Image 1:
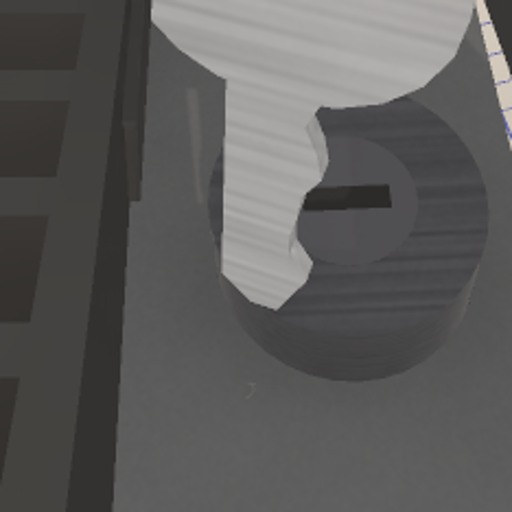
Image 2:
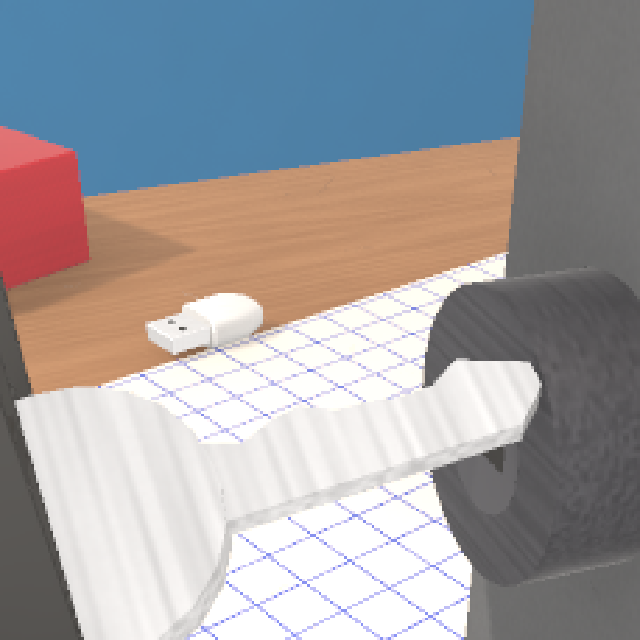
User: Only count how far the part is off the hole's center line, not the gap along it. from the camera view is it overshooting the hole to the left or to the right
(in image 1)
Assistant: to the left
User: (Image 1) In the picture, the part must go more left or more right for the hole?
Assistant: More right
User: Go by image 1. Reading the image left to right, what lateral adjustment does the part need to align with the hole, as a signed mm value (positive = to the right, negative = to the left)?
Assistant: +8.1 mm
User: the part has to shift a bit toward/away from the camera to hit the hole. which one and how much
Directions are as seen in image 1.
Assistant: away, 11.1 mm
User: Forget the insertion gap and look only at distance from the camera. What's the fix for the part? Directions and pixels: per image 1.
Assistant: Move it away from the camera.
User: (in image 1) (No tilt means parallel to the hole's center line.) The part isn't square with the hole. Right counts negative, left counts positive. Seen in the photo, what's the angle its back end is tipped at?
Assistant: -3.9°
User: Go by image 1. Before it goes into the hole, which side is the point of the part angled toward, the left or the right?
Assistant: It's angled toward the left.
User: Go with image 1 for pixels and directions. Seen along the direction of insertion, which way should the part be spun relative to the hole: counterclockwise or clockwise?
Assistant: It should be spun counterclockwise.
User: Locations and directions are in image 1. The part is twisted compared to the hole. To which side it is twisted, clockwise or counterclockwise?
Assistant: Clockwise
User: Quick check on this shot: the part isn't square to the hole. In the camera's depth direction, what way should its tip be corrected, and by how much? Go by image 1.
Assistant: Away from the camera, 12.8°
